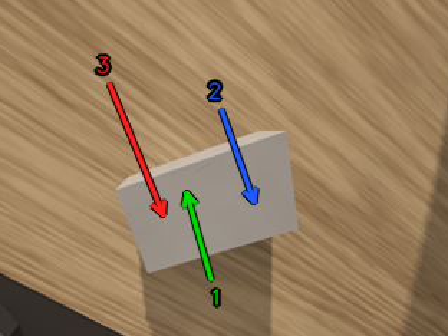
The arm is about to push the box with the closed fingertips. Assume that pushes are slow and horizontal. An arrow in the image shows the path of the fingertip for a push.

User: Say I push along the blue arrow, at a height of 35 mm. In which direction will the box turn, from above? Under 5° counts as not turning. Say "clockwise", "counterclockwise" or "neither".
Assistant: clockwise
